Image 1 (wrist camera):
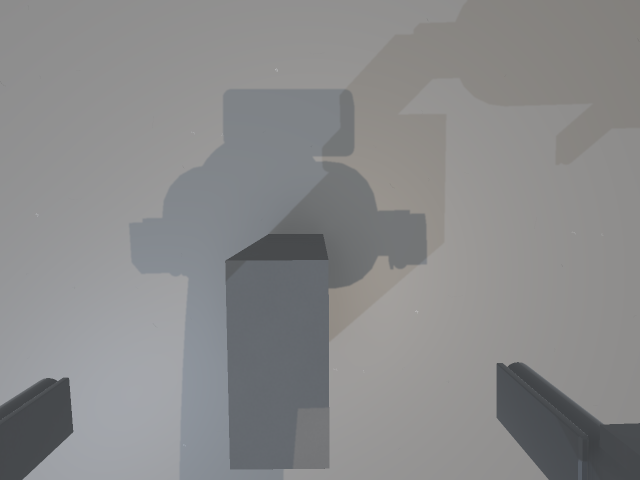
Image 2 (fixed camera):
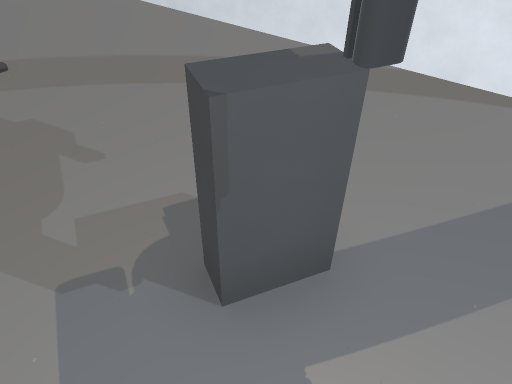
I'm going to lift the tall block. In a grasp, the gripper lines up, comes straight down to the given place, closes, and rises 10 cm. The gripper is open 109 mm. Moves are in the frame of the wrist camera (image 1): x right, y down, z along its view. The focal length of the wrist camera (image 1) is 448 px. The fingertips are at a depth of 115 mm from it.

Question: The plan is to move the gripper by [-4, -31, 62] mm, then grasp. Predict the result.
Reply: It's held firmly, and lifts cleanly.

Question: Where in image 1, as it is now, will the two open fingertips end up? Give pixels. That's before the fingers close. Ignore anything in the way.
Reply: [147, 267] and [423, 258]
